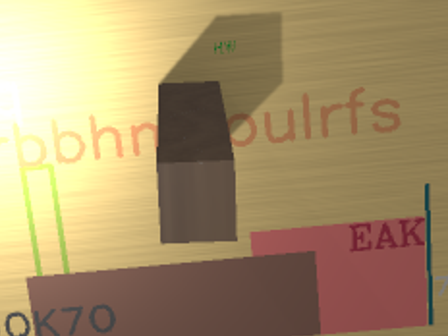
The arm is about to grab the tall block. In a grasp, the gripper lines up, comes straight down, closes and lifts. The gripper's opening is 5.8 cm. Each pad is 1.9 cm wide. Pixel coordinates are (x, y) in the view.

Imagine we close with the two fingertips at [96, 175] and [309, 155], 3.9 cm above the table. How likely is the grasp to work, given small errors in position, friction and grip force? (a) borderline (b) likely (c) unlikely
b
